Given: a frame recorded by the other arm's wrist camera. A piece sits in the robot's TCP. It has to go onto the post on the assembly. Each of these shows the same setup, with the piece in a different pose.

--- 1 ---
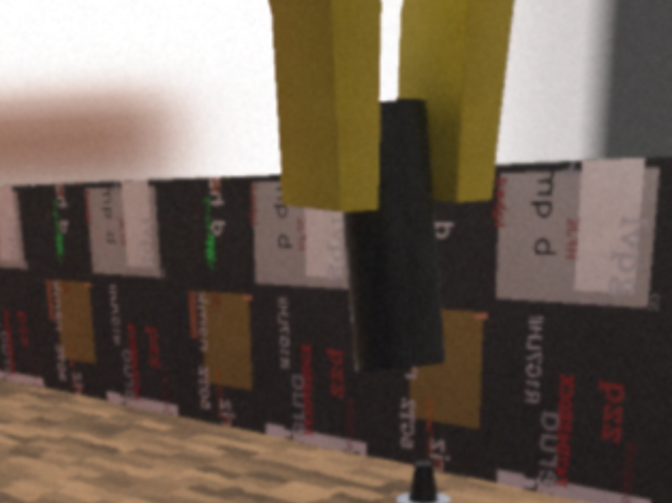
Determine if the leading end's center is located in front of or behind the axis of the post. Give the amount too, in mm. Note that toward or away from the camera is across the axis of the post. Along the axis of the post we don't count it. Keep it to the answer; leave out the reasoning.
in front, 2.5 mm
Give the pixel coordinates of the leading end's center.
(400, 367)
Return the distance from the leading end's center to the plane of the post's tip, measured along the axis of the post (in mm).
17.0 mm

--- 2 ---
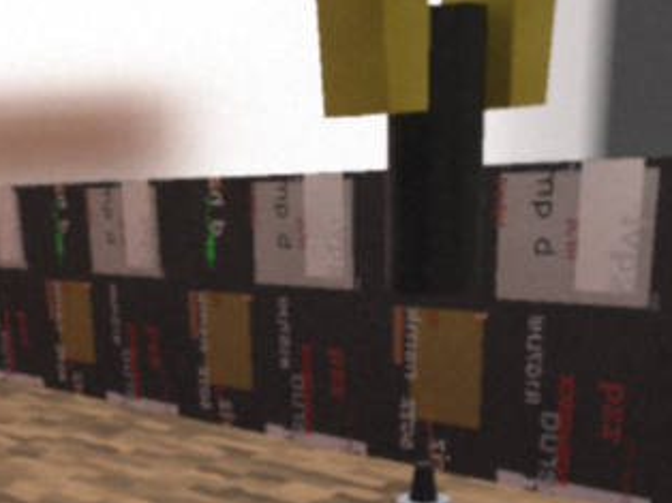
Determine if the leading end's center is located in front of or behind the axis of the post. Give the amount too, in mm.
in front, 2.9 mm
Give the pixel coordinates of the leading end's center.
(432, 289)
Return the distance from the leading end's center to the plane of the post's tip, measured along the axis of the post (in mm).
29.4 mm

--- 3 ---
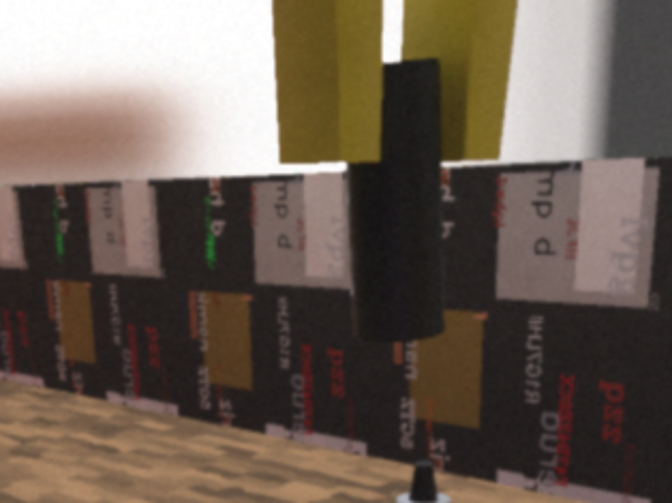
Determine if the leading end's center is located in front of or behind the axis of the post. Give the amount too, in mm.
in front, 3.3 mm
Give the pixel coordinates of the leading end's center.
(398, 334)
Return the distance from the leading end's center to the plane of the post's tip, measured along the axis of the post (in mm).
22.6 mm

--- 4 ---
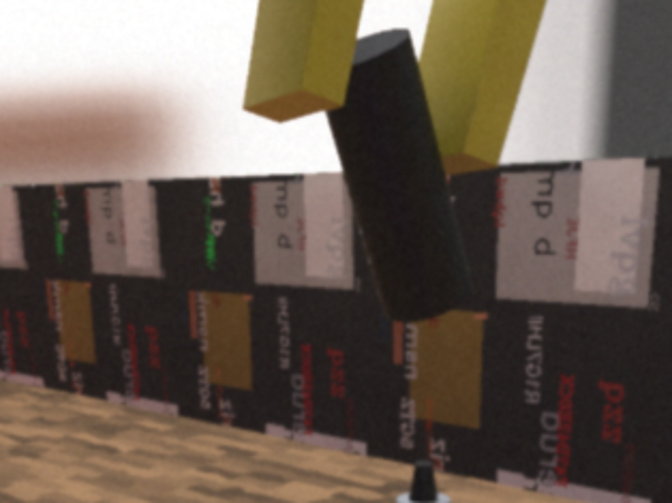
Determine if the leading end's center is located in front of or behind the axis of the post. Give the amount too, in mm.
in front, 0.2 mm
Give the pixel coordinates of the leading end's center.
(428, 300)
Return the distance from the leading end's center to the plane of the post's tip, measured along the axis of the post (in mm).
27.4 mm

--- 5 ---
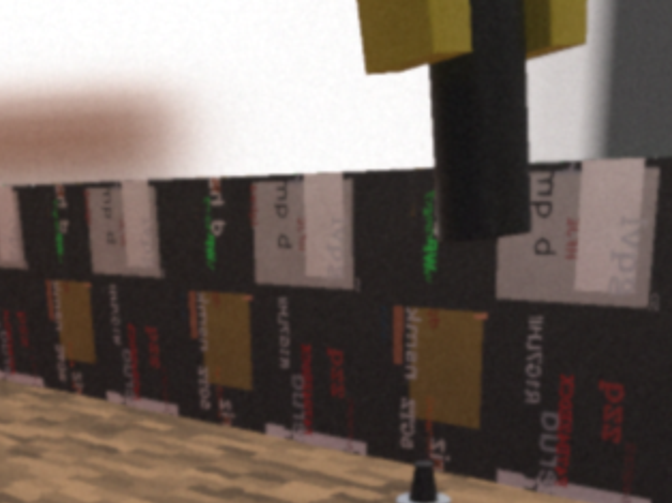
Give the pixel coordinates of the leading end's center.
(484, 238)
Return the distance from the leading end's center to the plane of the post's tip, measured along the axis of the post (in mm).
36.7 mm

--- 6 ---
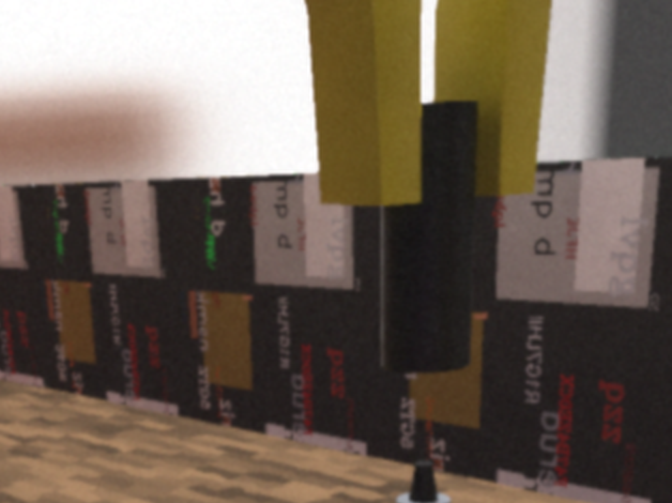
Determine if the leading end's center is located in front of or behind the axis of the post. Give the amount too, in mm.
0.0 mm
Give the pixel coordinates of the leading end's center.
(425, 365)
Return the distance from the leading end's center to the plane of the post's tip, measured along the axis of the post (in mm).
16.8 mm

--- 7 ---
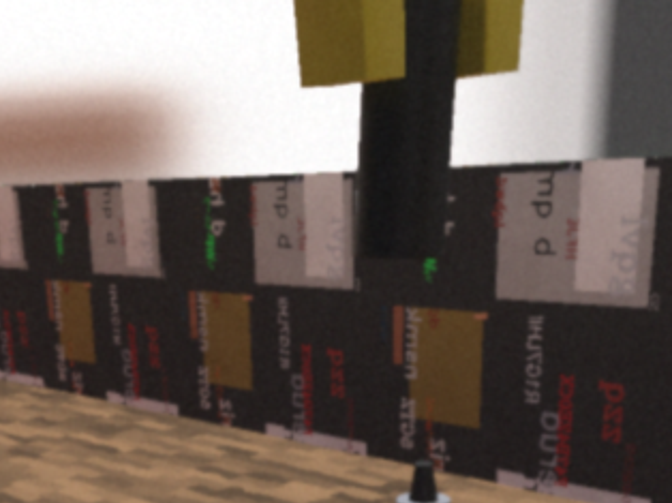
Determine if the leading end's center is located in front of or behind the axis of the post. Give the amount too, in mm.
behind, 0.4 mm
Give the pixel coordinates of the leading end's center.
(398, 257)
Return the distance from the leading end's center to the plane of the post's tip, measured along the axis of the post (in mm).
34.3 mm
